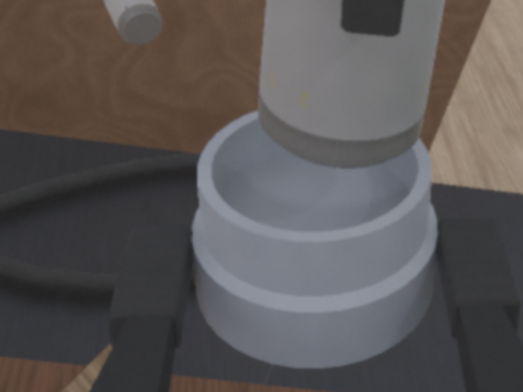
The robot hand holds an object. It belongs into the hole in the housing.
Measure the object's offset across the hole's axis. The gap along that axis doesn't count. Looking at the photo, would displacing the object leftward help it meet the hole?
Yes
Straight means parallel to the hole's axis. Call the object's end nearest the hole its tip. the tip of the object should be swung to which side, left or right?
right
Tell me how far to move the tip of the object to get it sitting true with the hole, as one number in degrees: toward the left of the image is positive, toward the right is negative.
-5.8°
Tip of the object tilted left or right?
Left
